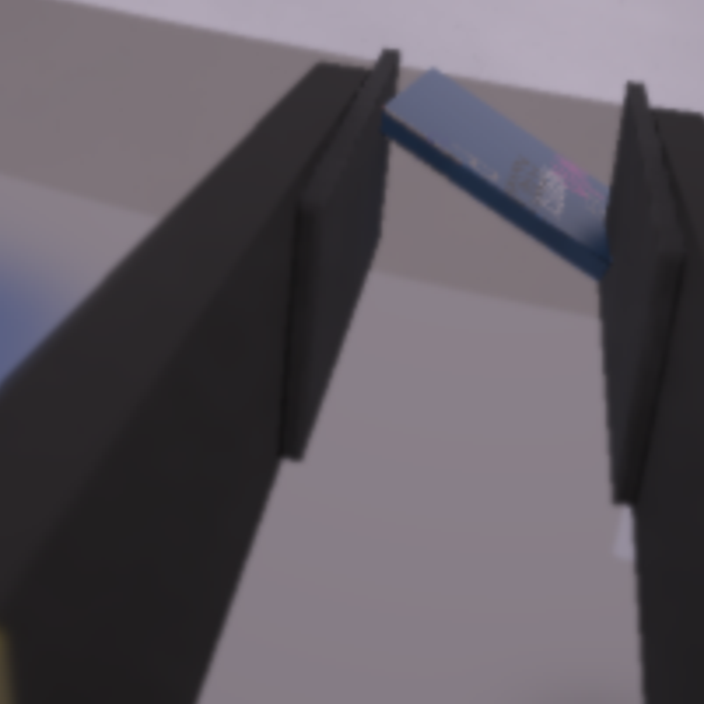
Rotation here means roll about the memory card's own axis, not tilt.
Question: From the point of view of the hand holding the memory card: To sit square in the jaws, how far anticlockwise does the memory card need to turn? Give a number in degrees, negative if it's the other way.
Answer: 26.9

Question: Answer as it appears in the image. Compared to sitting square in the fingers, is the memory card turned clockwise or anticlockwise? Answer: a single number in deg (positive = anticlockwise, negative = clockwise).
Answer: -26.9

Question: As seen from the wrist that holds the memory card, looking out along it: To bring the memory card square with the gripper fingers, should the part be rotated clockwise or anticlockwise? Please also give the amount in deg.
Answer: anticlockwise, 26.9 degrees

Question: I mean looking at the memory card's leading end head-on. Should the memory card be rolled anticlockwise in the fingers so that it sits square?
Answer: no
